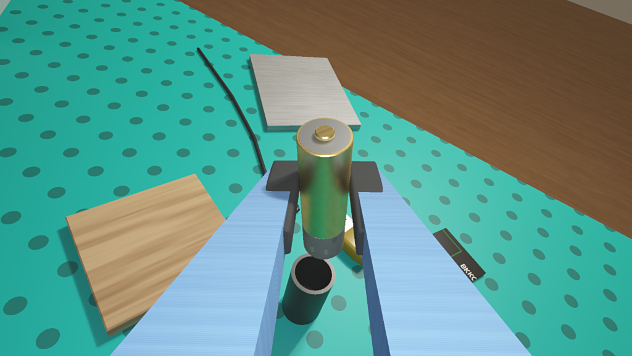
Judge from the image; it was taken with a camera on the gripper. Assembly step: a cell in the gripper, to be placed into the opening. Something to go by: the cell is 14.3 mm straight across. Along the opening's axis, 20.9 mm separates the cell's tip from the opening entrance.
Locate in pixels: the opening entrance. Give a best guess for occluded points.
[313, 272]
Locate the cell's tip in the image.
[323, 241]
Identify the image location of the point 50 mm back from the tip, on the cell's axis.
[324, 135]
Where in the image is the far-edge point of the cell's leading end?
[329, 225]
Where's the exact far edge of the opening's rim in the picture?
[319, 257]
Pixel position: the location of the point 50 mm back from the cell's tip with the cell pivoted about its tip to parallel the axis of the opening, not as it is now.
[364, 132]
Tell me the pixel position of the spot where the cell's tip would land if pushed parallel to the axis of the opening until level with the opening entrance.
[312, 270]
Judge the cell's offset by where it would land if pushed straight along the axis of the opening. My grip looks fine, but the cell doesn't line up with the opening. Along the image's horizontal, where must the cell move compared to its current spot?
To the right of it.
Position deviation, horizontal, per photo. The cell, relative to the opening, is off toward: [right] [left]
Left
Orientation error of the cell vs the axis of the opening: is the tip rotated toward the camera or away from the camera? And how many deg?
away, 6°
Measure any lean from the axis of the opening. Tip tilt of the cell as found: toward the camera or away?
As found, the tip is tilted 6° away from the camera.
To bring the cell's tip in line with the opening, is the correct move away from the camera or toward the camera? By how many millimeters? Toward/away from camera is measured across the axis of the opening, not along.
toward, 0.7 mm
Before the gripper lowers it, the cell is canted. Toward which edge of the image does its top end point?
Left
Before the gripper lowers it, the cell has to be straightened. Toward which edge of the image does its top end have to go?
Right
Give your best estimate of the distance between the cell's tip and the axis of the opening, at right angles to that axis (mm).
0.9 mm
